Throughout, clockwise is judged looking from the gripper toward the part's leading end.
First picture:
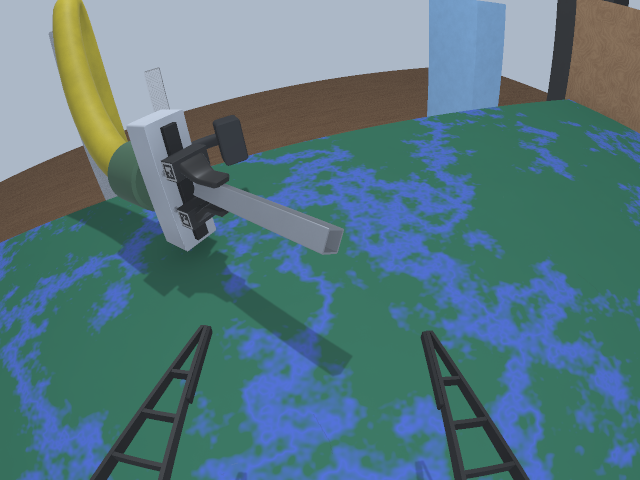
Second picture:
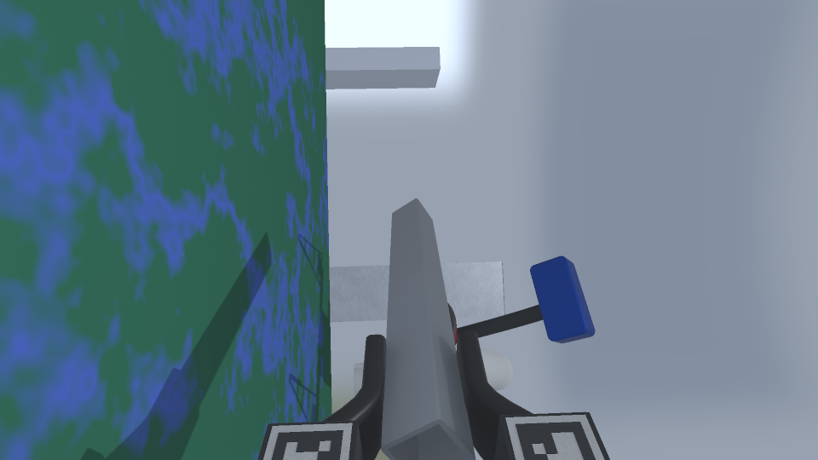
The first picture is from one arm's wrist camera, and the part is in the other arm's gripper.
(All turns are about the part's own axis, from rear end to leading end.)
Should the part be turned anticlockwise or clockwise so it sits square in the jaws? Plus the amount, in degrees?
Clockwise, 32°
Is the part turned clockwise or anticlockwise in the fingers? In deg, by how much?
Anticlockwise, 32°
